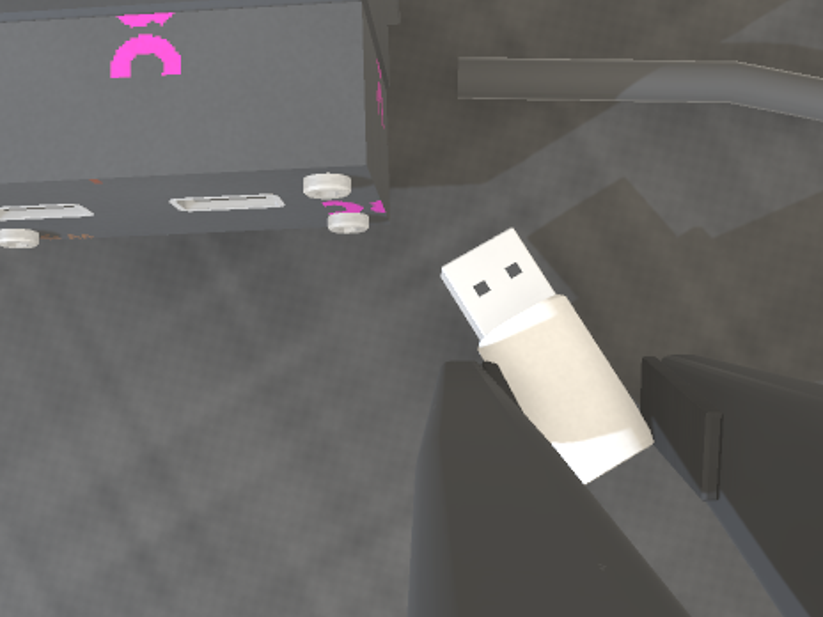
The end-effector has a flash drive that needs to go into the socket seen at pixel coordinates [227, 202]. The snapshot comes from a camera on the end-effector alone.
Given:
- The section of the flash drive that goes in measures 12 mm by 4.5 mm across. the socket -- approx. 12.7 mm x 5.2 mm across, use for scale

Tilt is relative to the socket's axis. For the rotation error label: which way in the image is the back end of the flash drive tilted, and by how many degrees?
Right, 28°
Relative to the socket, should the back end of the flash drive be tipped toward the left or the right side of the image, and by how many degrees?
Toward the left side, 28 degrees
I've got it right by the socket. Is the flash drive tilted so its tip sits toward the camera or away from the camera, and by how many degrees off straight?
Tip away from the camera, 9°
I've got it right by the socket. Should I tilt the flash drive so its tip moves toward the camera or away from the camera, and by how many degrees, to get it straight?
Tip toward the camera, 9°
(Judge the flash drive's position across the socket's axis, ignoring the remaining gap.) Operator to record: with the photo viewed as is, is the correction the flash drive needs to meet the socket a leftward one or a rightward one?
Leftward
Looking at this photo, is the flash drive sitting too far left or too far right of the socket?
It's sitting too far right.
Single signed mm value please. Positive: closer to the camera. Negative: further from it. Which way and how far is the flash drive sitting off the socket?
-12.4
